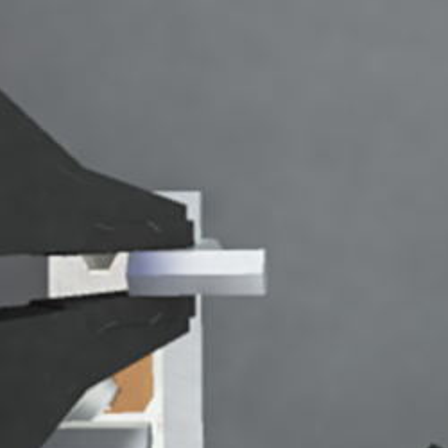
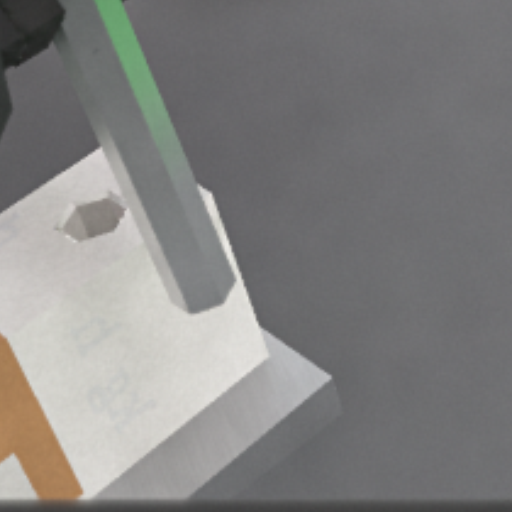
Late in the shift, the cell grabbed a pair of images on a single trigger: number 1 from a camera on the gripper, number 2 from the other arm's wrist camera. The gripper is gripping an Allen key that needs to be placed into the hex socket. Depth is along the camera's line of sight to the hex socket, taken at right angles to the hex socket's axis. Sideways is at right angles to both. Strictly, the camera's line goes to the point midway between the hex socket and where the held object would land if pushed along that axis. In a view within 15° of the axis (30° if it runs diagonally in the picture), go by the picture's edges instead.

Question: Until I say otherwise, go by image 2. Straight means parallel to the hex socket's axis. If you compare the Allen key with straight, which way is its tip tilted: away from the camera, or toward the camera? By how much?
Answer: Toward the camera, 5 degrees
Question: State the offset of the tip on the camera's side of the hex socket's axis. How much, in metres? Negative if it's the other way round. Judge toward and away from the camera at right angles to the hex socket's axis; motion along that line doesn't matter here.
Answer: +0.0241
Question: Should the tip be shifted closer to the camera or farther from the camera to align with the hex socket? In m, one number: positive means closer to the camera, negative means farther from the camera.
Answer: -0.0241
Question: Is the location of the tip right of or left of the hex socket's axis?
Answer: right
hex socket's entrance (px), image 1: (98, 254)
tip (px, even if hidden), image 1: (208, 254)
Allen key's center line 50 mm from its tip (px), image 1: (159, 271)
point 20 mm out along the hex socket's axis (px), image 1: (77, 260)
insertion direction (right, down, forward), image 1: [0.01, -0.01, 1.00]
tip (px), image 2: (205, 294)
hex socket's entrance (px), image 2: (92, 216)
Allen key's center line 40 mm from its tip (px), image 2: (85, 18)
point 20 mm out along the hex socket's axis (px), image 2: (41, 97)
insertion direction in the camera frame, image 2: [0.16, 0.78, 0.60]
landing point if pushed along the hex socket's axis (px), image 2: (206, 297)
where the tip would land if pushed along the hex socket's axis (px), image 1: (208, 254)
